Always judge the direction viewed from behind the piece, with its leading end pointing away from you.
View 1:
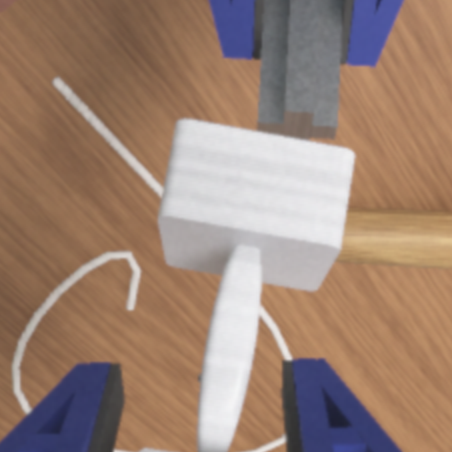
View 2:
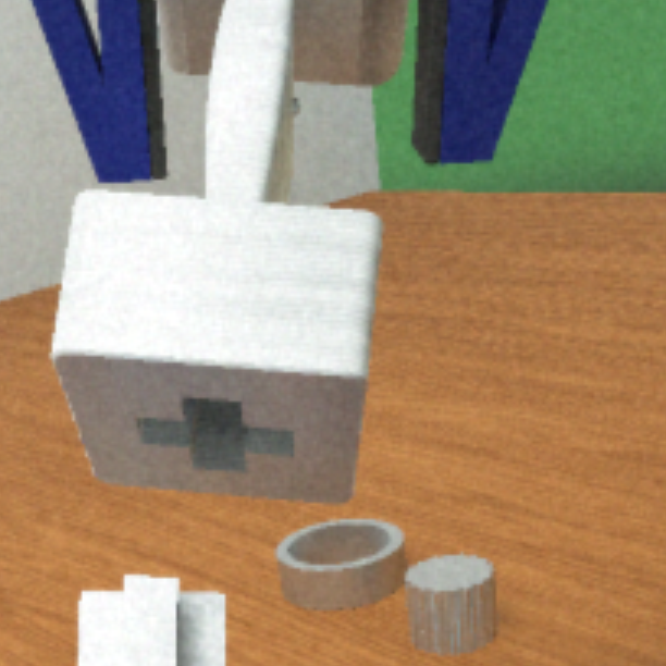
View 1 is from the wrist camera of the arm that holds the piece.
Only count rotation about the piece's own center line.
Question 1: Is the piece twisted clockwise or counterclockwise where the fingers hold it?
Clockwise
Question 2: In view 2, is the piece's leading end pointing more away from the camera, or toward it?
Toward
